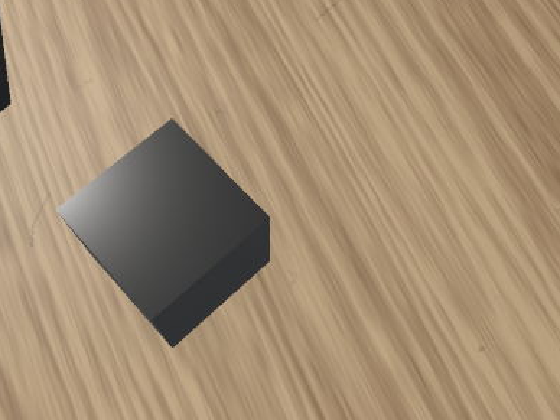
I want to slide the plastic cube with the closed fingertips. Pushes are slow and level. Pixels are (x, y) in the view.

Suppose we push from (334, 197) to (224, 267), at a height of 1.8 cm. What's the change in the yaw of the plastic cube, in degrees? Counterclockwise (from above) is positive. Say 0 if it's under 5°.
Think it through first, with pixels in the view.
In the view, it goes mostly left.
The center of mass is at (172, 237).
The push's line passes below the center of mass.
Pushing left, below the center of mass, turns it clockwise.
Answer: -36
